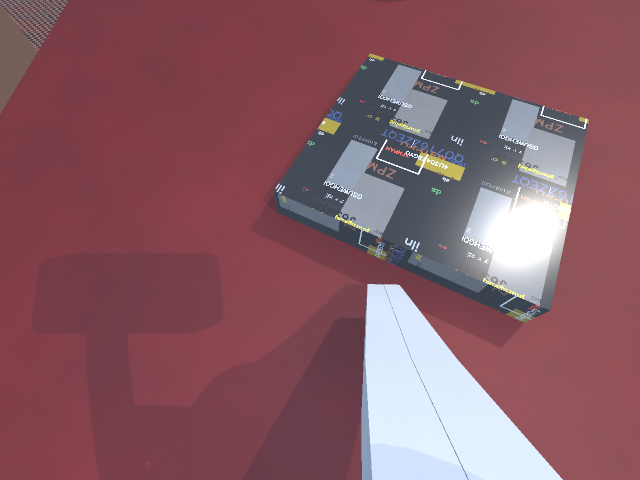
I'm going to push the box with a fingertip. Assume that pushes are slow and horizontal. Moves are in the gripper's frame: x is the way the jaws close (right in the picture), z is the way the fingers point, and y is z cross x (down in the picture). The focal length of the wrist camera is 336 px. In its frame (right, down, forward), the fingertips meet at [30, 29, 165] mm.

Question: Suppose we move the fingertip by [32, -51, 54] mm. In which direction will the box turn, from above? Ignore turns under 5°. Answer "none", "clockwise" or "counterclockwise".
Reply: none
